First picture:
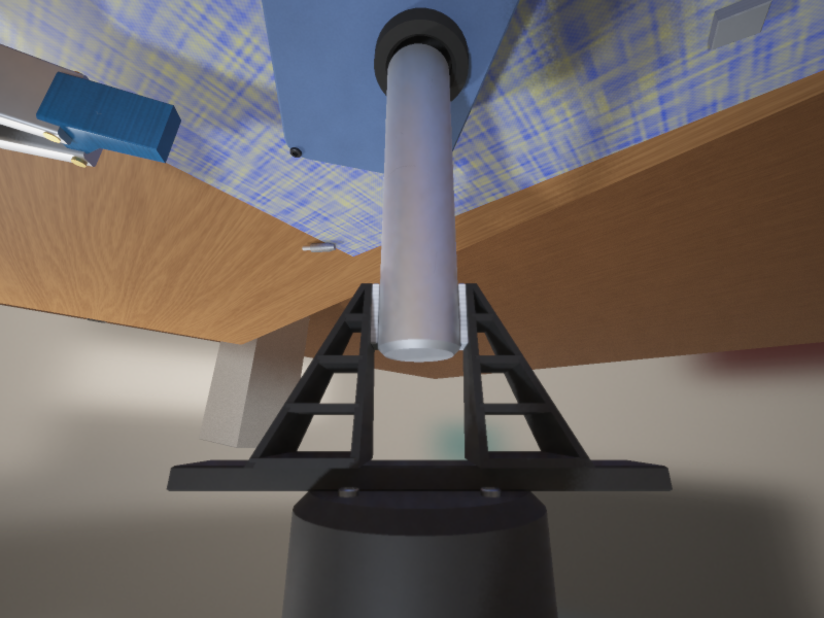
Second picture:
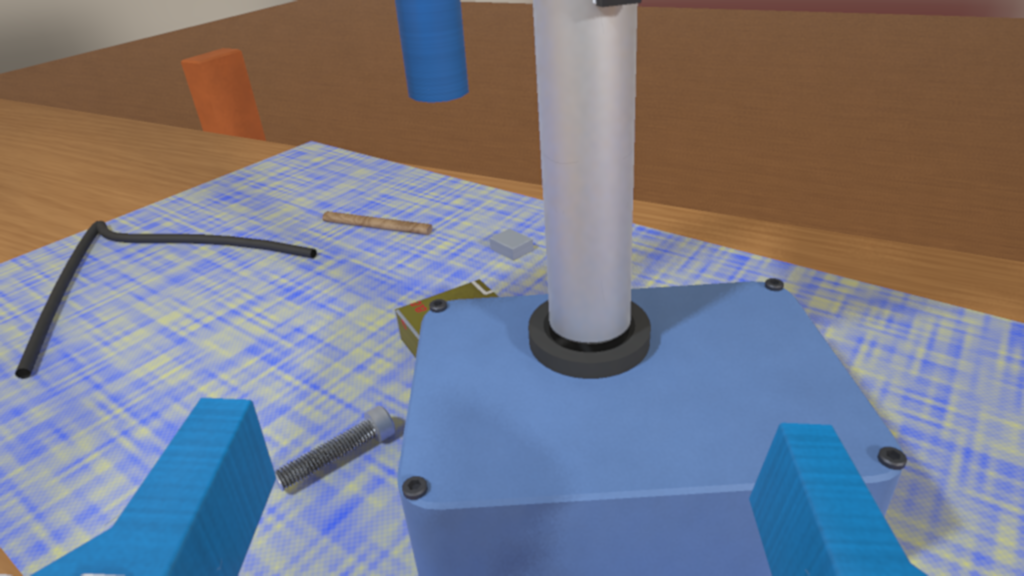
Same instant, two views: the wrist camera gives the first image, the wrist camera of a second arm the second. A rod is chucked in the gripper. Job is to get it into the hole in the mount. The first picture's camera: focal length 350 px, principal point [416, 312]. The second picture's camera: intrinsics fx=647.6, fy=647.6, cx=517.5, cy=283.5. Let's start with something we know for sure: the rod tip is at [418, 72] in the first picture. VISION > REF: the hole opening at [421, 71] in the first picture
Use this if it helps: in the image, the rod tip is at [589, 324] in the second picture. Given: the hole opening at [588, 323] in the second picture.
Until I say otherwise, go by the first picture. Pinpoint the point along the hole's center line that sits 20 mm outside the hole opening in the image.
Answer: [419, 108]
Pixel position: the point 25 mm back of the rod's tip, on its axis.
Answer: [418, 119]
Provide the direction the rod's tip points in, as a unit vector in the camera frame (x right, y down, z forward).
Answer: [0.00, -0.95, 0.32]
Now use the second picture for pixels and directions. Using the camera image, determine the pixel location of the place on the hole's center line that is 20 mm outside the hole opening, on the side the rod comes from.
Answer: [589, 270]
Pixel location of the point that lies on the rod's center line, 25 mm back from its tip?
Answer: [588, 254]
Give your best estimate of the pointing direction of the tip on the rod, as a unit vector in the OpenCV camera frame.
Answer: [0.07, 0.86, 0.50]
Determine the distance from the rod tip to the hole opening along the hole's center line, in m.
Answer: 0.0006 m
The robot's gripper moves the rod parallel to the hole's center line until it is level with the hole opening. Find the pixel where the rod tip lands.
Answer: [589, 325]
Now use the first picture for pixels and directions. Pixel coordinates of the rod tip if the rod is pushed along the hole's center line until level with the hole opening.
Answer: [418, 71]
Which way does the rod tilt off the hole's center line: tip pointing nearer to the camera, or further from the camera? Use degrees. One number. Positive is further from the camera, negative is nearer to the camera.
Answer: 0
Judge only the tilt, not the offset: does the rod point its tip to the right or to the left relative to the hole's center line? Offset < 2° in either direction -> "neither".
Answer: left
